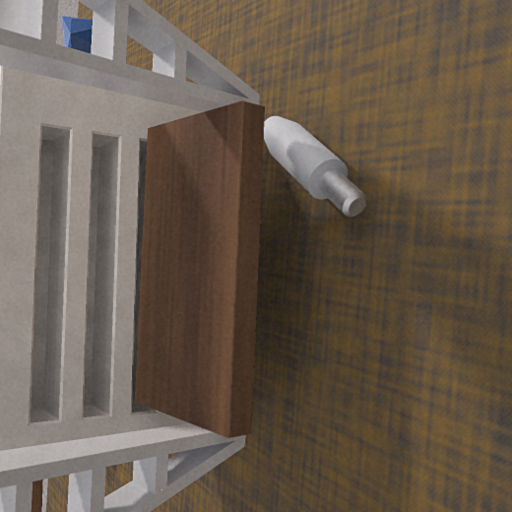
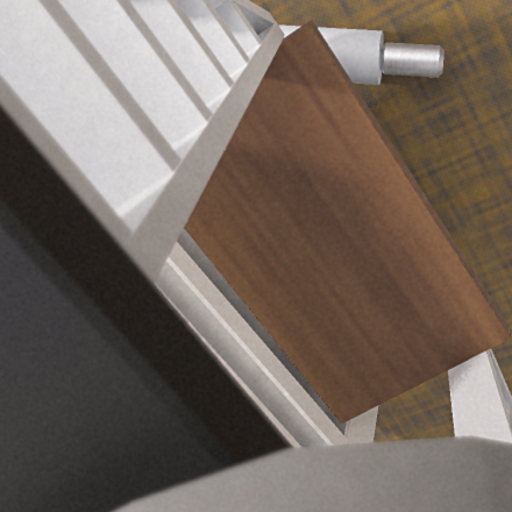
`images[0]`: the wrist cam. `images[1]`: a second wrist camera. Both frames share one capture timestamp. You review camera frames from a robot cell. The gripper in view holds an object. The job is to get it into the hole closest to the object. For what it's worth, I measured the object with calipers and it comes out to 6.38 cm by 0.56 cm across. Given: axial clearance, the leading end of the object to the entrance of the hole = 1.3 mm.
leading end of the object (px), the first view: (151, 264)
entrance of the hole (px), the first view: (149, 275)
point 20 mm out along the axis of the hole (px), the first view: (185, 275)
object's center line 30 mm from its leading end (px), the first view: (228, 267)
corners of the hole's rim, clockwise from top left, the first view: (141, 140), (164, 143), (156, 410), (132, 413)
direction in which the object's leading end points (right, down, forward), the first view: [-0.64, 0.00, 0.77]
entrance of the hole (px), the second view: (246, 304)
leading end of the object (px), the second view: (242, 290)
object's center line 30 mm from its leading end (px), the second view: (388, 207)
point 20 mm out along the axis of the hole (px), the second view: (337, 256)
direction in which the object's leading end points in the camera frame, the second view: [-0.85, 0.48, 0.22]
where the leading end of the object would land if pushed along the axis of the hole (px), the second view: (237, 293)
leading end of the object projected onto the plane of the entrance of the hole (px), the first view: (149, 264)
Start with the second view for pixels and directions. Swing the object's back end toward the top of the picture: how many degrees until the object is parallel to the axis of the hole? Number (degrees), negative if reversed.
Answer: -1
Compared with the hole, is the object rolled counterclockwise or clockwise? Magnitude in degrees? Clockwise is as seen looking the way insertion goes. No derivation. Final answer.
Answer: 0 degrees
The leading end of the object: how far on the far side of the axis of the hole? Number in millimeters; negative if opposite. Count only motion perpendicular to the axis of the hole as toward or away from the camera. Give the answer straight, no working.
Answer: -1
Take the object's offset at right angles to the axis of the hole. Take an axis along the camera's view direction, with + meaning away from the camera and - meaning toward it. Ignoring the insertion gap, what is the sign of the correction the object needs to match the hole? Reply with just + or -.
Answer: +
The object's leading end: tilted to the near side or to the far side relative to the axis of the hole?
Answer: near side
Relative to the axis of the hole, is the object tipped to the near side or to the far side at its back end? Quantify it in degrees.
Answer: far side, 8 degrees
